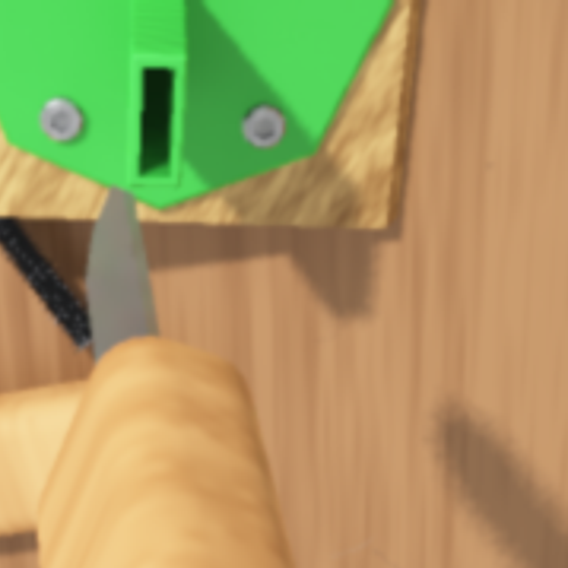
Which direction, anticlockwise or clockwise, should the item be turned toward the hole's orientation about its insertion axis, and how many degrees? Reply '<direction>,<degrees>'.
anticlockwise,20

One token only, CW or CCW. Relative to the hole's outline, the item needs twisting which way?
CCW

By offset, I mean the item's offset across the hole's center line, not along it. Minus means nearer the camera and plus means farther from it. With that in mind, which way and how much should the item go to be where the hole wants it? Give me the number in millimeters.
+1 mm

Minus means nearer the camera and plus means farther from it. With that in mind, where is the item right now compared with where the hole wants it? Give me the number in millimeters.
-1 mm

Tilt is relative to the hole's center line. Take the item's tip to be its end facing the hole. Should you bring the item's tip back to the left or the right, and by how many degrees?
The right, 4°

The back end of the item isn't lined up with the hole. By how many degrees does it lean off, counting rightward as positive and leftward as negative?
+4°

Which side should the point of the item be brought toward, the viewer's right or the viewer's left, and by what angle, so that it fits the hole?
The viewer's right, 4°

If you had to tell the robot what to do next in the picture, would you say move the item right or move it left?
I'd say move it right.

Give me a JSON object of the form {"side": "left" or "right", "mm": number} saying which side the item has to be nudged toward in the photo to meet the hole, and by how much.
{"side": "right", "mm": 5}
